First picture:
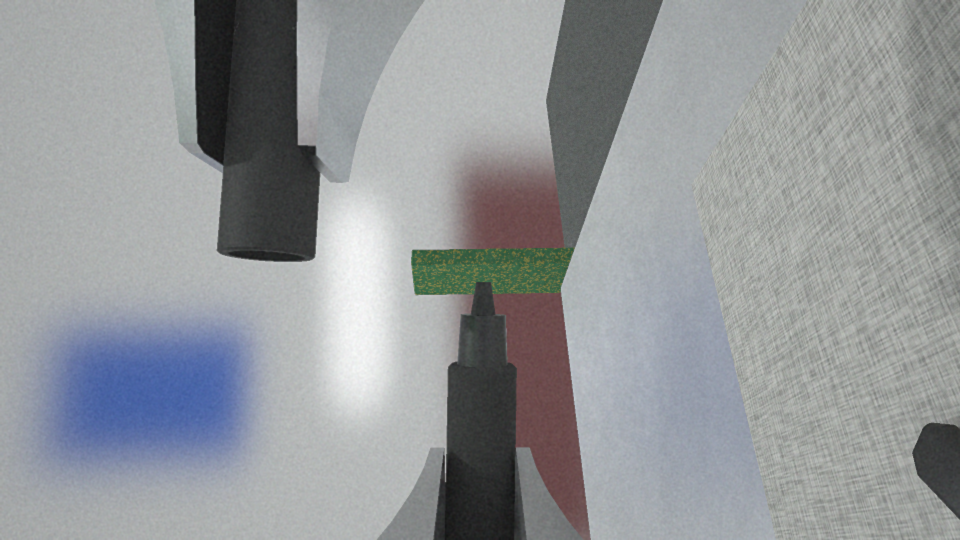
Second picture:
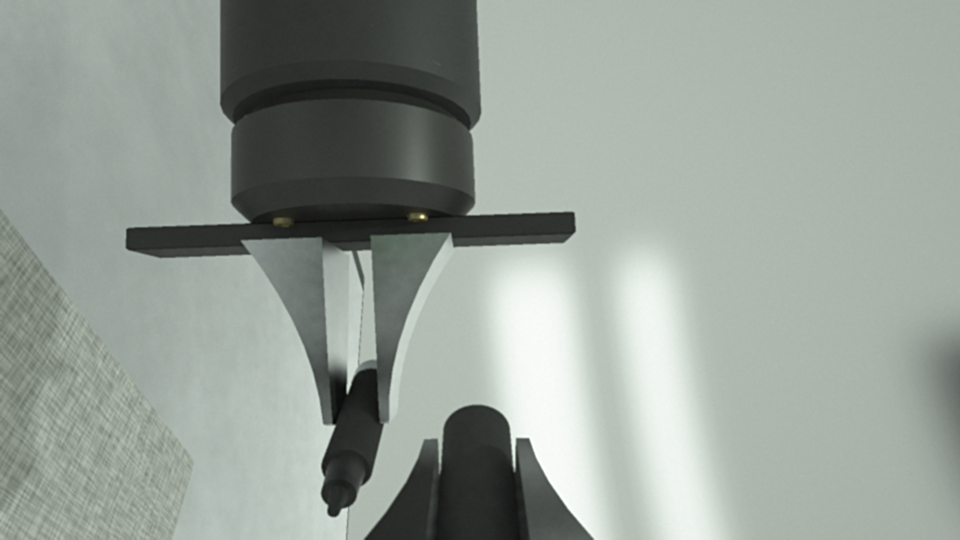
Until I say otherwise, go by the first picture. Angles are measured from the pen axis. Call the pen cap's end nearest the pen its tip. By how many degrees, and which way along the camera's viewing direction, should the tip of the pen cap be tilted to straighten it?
5° away from the camera
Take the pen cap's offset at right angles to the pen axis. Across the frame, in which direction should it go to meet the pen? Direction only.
right
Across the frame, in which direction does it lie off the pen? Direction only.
left
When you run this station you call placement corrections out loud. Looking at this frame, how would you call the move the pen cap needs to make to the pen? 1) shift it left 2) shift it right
2
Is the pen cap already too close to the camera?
Yes
